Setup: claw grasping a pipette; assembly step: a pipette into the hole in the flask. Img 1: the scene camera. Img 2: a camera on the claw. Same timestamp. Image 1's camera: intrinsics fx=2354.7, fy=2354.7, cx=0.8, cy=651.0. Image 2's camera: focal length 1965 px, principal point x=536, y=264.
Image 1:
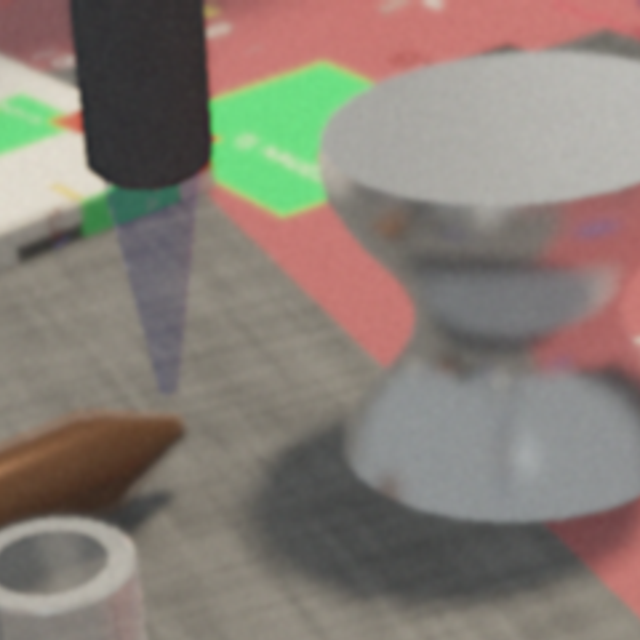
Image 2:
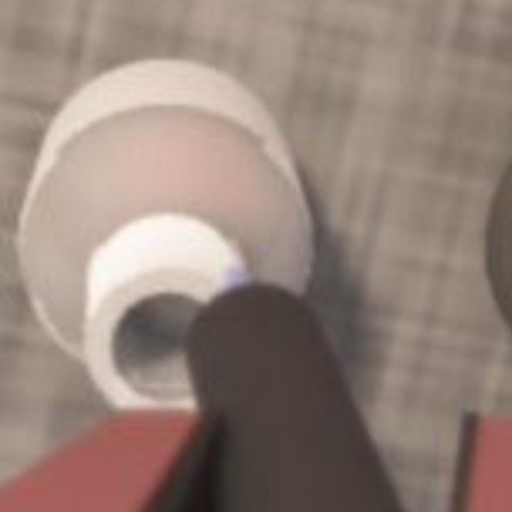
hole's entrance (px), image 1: x=48, y=562
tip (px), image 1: x=168, y=390
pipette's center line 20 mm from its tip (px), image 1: x=152, y=190
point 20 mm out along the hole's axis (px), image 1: x=22, y=376
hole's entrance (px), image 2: x=168, y=347
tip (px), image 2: x=230, y=274
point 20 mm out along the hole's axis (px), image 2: x=169, y=409
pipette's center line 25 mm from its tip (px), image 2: x=257, y=354
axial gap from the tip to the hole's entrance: 16.4 mm
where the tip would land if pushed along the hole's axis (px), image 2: x=225, y=233
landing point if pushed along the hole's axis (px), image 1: x=184, y=542
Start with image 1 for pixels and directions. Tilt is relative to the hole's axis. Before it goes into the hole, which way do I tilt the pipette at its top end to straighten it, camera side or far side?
Far side
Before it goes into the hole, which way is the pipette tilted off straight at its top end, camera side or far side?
Camera side
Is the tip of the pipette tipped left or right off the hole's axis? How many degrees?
left, 1°
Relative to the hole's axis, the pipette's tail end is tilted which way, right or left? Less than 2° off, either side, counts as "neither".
neither
